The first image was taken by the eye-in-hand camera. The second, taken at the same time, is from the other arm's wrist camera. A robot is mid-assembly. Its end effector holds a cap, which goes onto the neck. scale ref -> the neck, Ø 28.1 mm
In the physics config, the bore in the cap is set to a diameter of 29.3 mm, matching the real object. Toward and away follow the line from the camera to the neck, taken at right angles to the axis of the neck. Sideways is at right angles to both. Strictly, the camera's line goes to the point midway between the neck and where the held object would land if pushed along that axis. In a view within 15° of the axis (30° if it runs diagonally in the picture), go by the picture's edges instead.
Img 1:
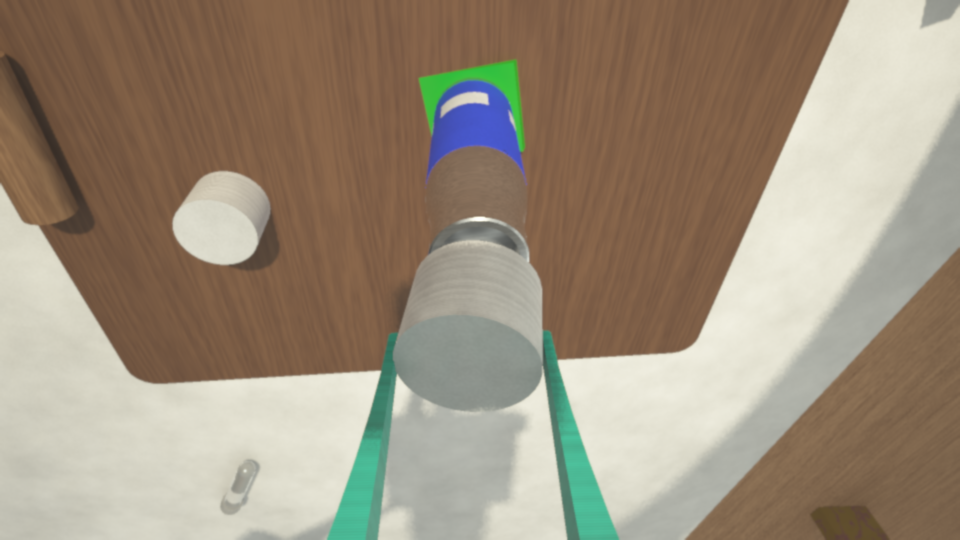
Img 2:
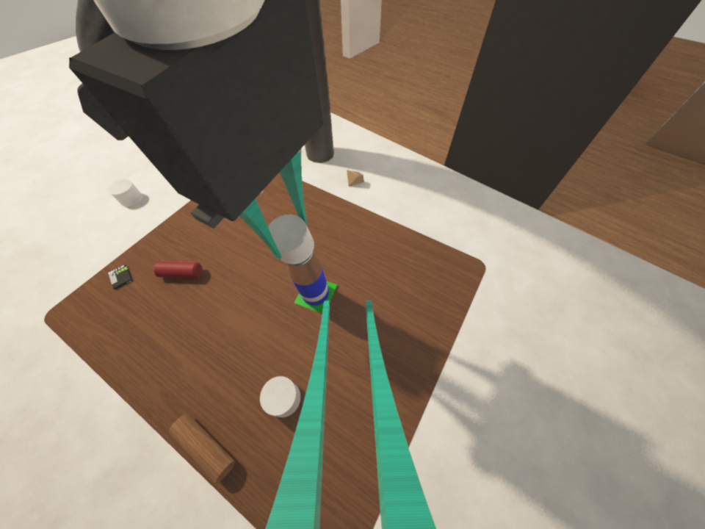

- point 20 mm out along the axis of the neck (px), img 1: [480, 311]
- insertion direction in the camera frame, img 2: [0.05, 0.47, 0.88]
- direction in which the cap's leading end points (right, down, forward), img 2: [0.09, 0.37, 0.92]
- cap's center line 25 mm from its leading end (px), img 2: [286, 232]
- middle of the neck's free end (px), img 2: [297, 251]

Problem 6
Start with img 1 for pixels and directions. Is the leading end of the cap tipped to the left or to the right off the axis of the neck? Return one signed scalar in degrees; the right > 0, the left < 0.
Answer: +7
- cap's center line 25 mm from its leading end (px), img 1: [467, 367]
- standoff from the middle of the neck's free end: 11.1 mm
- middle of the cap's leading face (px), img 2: [295, 246]
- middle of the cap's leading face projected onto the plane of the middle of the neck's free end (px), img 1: [476, 264]
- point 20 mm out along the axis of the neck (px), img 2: [292, 239]
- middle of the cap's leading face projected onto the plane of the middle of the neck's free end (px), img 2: [298, 252]
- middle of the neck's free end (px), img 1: [478, 261]
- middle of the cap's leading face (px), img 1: [477, 291]
